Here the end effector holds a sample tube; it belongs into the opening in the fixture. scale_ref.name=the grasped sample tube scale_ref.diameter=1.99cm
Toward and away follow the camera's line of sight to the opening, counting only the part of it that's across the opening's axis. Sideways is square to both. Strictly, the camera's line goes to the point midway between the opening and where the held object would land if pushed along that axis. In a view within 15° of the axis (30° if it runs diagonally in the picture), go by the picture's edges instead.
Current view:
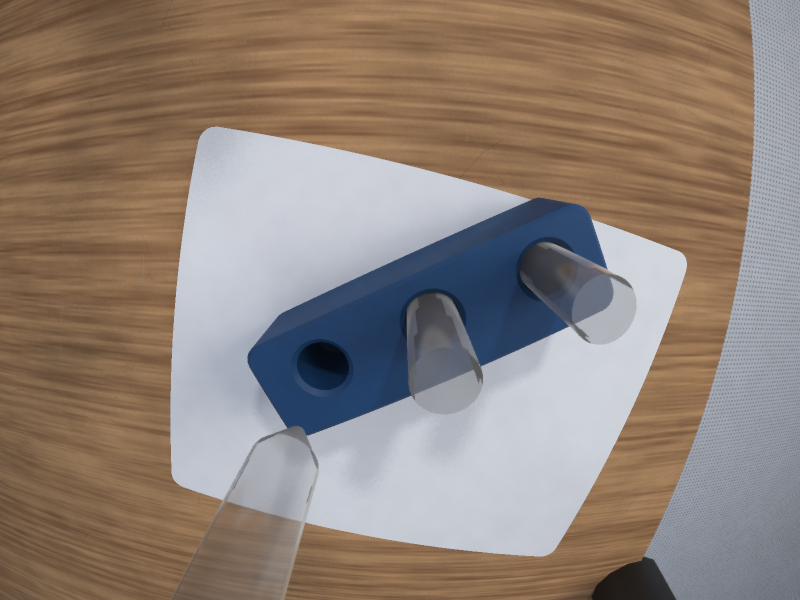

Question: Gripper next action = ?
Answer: Tilt the sample tube's rear end 2° away from the viewer, pivoting on its tip. Shift the sample tube 3.2 mm toward the viewer. Then guide it straight in.
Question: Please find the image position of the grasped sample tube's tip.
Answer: (297, 432)
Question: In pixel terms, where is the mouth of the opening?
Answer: (321, 368)
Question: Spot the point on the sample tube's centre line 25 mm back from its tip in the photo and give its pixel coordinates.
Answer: (277, 479)
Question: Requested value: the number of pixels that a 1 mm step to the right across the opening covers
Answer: 2.6
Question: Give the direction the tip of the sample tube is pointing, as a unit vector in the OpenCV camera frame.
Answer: [0.01, -0.23, 0.97]
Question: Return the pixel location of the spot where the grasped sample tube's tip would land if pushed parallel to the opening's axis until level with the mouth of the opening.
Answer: (319, 375)
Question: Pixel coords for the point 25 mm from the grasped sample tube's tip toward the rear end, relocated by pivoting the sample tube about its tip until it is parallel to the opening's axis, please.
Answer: (278, 482)
